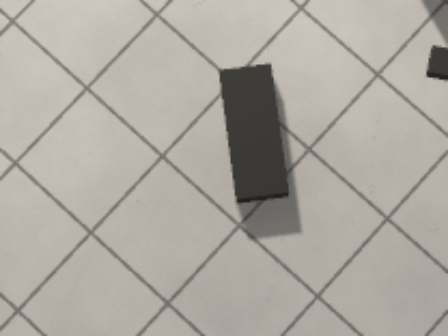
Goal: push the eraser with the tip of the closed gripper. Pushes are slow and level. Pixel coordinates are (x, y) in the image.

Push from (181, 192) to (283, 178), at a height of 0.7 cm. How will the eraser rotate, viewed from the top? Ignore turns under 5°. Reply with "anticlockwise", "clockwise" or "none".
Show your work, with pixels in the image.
In the image, it goes mostly right.
The center of mass is at (253, 133).
The push's line passes below the center of mass.
Pushing right, below the center of mass, turns it counterclockwise.
Answer: anticlockwise
